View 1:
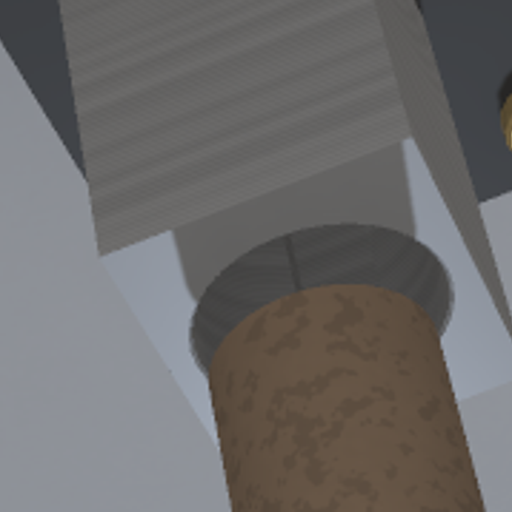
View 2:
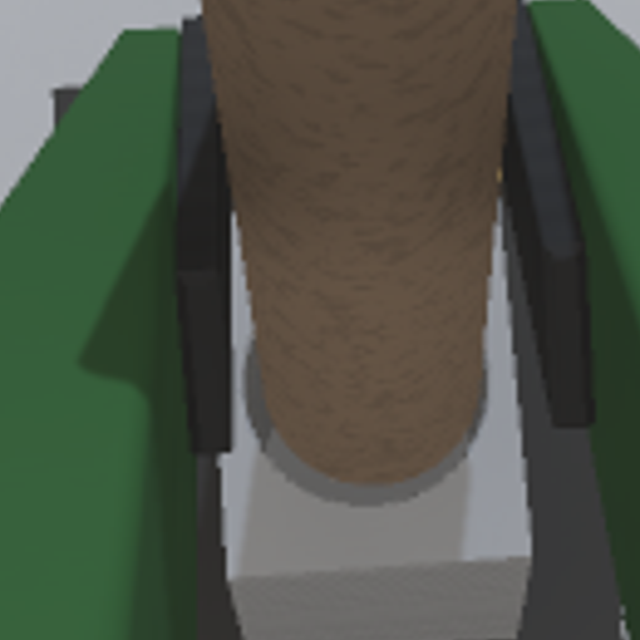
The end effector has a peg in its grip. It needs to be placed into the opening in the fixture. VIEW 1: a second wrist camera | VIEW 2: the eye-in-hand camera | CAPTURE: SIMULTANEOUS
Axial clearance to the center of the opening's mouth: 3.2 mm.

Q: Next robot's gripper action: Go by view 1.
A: It's lined up and straight, so slide it straight in.

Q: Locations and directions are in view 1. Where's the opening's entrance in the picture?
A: (322, 318)

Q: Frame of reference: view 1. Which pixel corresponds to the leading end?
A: (324, 365)

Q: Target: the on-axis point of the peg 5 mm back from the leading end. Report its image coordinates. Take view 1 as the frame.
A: (343, 447)

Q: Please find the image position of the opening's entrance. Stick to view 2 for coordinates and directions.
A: (365, 382)

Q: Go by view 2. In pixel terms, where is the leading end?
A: (371, 377)

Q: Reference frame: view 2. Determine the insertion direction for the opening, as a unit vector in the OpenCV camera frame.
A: [0.04, 0.37, 0.93]

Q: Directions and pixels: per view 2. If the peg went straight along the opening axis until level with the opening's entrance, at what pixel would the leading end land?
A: (372, 391)

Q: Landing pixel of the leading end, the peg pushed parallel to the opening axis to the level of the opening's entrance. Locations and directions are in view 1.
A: (313, 314)
